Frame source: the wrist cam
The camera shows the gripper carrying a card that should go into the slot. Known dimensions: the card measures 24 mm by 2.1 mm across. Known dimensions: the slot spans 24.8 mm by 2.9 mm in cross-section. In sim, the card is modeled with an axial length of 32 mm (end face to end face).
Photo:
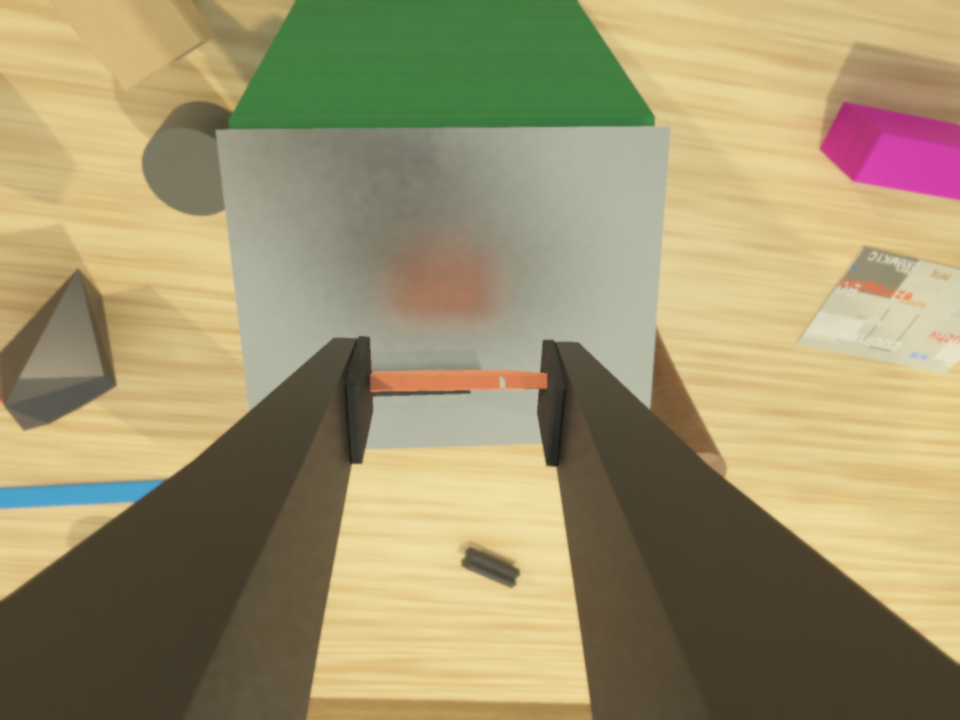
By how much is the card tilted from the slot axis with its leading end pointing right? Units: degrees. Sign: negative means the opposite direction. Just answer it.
-3
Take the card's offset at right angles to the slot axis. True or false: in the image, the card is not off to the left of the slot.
True
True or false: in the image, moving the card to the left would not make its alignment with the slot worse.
True
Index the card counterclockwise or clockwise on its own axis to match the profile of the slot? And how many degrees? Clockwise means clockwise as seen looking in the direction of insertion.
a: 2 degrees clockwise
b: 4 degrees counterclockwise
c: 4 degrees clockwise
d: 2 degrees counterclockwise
d
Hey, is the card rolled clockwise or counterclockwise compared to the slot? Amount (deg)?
2 degrees clockwise
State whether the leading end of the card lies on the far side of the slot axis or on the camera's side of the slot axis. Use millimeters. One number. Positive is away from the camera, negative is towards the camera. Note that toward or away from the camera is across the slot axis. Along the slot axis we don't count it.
-8.6
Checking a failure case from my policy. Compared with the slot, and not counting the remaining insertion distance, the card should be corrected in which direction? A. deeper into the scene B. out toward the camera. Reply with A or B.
A
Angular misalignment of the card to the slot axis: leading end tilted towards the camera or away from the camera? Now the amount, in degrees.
18 degrees away
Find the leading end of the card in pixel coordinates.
[442, 376]
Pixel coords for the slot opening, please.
[409, 388]
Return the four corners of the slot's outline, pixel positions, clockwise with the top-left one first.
[347, 383], [470, 380], [470, 393], [348, 397]
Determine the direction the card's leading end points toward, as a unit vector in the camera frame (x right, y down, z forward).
[-0.13, -0.01, 0.99]
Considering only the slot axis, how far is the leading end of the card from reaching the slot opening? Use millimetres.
16.0 mm
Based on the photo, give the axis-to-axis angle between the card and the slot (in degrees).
18
